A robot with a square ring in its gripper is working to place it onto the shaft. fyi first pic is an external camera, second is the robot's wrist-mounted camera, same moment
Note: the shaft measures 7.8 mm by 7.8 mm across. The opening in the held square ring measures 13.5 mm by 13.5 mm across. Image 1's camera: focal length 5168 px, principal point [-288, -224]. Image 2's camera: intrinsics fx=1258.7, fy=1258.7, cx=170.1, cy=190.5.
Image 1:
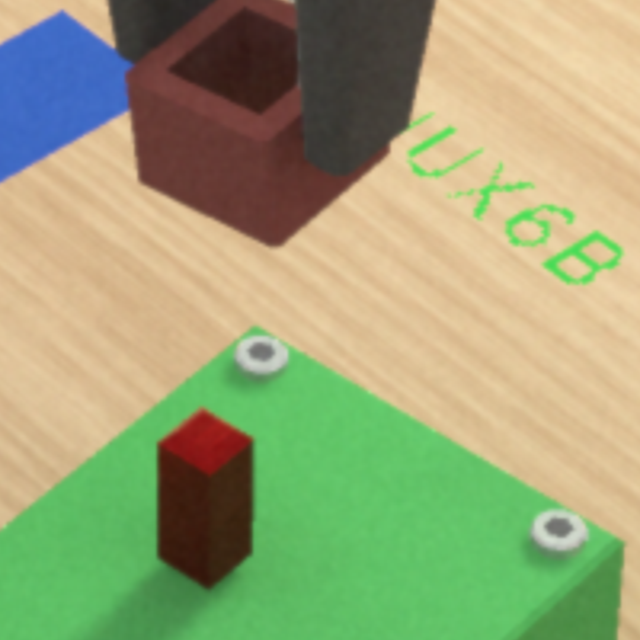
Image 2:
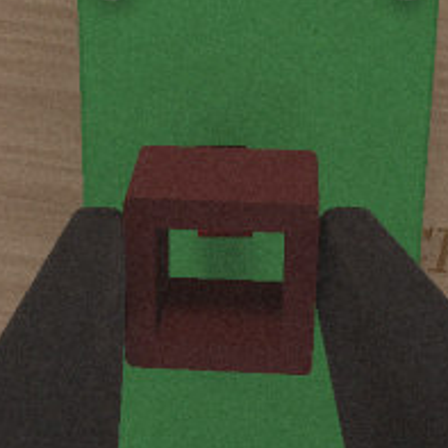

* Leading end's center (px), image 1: [264, 168]
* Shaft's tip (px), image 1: [206, 430]
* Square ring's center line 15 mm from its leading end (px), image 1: [252, 62]
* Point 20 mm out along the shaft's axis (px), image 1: [207, 299]
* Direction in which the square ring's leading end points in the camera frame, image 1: [0.15, 0.81, 0.57]
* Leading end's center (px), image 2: [226, 227]
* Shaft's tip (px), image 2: [225, 216]
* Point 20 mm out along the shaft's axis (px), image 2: [232, 274]
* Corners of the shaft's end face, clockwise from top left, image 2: [209, 201], [242, 201], [241, 231], [209, 231]
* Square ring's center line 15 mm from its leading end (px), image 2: [219, 287]
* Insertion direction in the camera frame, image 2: [0.00, -0.35, 0.94]
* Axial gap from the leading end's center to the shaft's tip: 31.2 mm
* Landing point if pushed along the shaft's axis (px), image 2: [217, 143]
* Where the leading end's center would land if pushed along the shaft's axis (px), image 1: [260, 373]
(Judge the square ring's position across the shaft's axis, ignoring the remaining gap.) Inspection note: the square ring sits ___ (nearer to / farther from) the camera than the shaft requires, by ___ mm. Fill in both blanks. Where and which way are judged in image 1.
Farther from, 9.4 mm
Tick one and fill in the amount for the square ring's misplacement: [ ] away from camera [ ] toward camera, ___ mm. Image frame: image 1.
Away from camera, 9.4 mm
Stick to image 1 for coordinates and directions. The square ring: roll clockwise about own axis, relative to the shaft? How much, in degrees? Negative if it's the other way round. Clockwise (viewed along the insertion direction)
0
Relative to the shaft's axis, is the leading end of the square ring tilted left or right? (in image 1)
Right
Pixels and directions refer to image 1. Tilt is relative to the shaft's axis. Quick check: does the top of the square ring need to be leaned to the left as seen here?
No.
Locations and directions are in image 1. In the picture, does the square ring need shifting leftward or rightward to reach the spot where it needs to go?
It needs shifting leftward.
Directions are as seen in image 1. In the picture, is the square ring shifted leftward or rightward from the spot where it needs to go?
It's shifted rightward.
